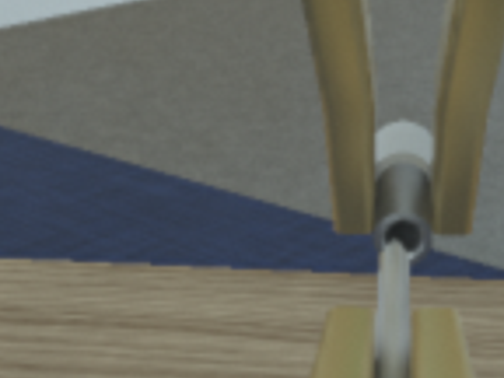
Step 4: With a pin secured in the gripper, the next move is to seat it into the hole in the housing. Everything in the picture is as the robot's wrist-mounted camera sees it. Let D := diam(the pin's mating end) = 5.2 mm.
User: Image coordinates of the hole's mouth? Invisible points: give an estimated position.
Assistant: [403, 239]
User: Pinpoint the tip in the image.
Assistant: [394, 239]
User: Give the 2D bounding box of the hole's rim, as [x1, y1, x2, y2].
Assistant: [384, 222, 421, 256]
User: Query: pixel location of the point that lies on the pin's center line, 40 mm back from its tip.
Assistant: [392, 356]
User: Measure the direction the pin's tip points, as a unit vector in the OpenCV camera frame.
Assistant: [0.01, -0.42, 0.91]
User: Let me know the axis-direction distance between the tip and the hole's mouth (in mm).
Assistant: 0.2 mm
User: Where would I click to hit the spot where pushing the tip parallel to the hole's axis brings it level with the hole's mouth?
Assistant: [394, 239]
